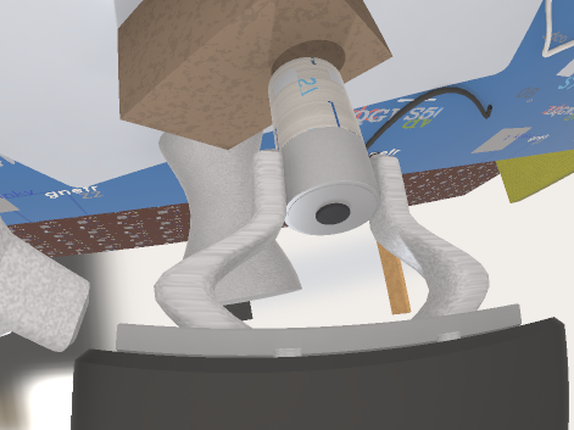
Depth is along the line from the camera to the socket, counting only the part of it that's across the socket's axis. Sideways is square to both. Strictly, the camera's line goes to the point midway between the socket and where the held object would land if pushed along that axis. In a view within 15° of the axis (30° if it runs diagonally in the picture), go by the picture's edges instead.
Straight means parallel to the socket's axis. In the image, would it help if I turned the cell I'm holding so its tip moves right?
No

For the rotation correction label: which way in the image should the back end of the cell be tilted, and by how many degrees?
Right, 2°

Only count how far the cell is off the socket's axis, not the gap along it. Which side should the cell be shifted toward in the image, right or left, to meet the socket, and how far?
Right, 3.7 mm

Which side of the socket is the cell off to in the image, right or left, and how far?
Left, 3.7 mm

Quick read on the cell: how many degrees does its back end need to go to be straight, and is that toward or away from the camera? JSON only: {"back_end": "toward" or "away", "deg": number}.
{"back_end": "away", "deg": 18}

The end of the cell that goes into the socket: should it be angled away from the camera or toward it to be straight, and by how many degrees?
Toward the camera, 18°
